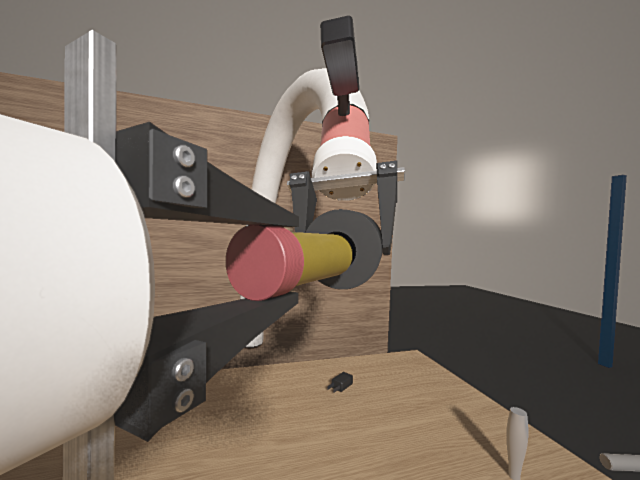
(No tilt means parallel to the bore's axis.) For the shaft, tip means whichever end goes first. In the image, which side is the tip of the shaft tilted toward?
Right
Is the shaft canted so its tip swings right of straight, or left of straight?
Right
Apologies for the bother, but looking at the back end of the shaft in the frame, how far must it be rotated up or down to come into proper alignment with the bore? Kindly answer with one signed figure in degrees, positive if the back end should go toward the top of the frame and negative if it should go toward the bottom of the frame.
-4°
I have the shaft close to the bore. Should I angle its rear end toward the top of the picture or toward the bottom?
Bottom
